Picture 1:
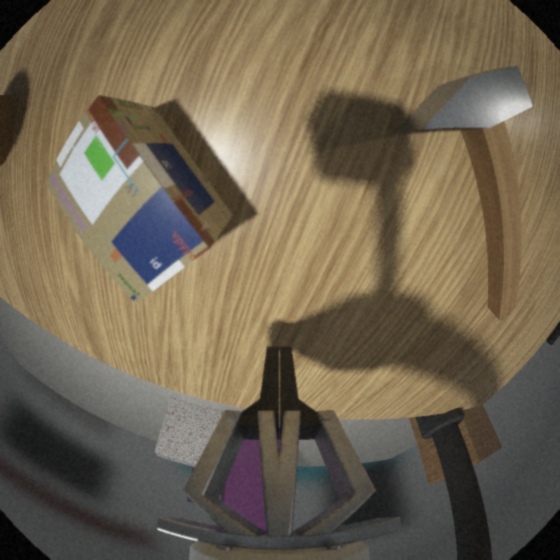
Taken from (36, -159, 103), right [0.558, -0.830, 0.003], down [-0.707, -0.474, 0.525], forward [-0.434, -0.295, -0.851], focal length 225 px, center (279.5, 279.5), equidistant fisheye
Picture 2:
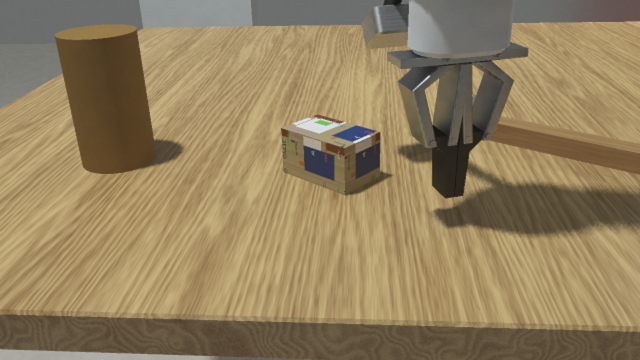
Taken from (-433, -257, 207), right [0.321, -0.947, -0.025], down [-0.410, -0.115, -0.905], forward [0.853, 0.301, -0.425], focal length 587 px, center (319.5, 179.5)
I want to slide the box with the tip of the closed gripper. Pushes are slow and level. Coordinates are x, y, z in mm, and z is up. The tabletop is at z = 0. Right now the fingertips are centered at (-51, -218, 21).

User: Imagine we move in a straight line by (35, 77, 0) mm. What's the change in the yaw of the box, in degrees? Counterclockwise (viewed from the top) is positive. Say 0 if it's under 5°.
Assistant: 0
